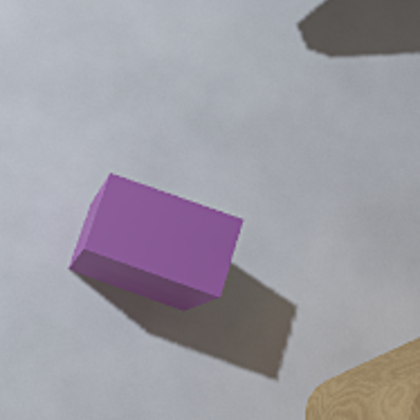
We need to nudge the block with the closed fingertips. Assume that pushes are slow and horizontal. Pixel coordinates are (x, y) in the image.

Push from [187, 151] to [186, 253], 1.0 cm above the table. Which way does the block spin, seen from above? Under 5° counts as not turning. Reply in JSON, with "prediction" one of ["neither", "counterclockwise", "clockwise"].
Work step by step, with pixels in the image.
In the image, it goes mostly down.
The center of mass is at [149, 246]. Projected to the push's height, it's at [141, 252].
The push's line passes right of the center of mass.
Pushing down, right of the center of mass, turns it clockwise.
Answer: {"prediction": "clockwise"}
